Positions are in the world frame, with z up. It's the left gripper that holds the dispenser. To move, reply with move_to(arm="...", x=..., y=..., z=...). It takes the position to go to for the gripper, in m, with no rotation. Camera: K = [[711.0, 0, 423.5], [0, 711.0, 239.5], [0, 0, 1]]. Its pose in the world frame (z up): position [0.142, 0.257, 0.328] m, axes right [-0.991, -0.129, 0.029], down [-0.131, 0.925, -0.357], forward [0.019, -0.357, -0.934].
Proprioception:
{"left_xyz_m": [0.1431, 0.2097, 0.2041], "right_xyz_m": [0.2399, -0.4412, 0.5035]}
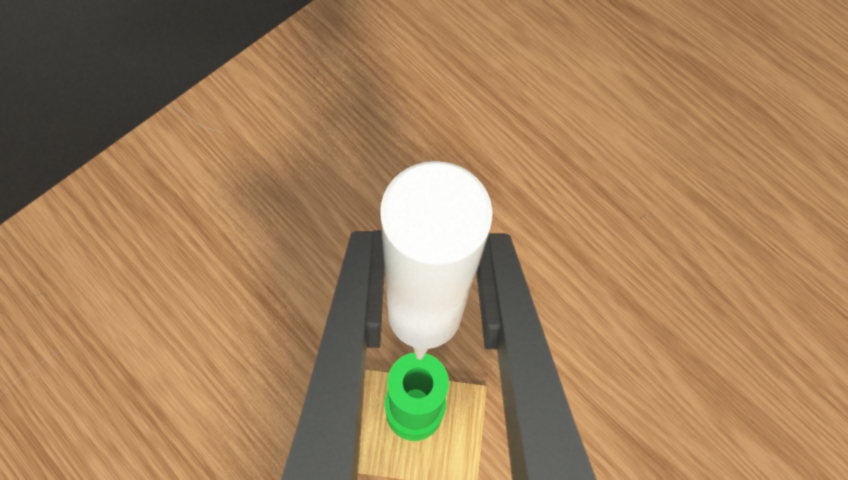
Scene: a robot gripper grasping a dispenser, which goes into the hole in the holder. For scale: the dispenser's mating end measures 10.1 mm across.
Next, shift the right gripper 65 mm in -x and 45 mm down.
move_to(arm="right", x=0.1749, y=-0.4412, z=0.4585)
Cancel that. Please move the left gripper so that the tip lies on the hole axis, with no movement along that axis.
move_to(arm="left", x=0.1426, y=0.2105, z=0.2041)
